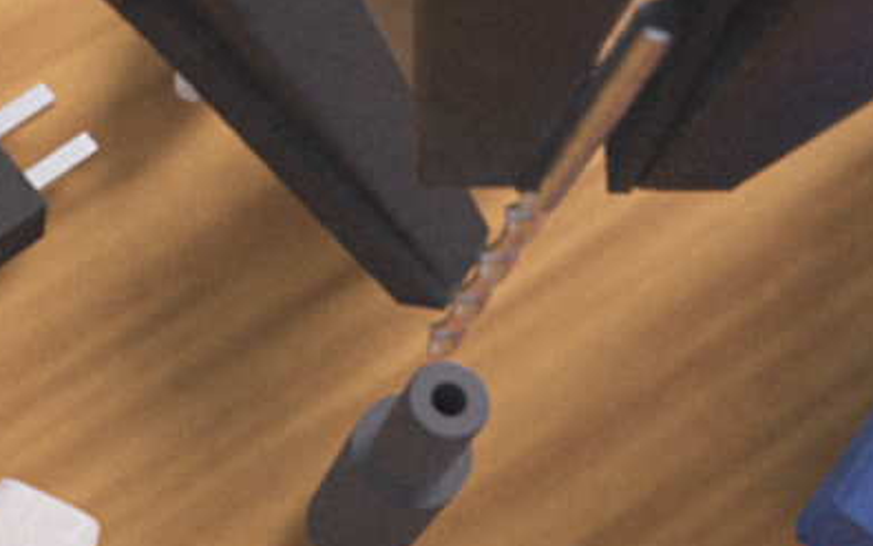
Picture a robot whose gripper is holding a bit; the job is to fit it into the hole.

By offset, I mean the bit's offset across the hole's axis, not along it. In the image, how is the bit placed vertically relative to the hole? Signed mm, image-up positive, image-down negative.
+2 mm

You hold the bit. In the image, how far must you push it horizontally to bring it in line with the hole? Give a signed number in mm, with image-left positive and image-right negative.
-3 mm
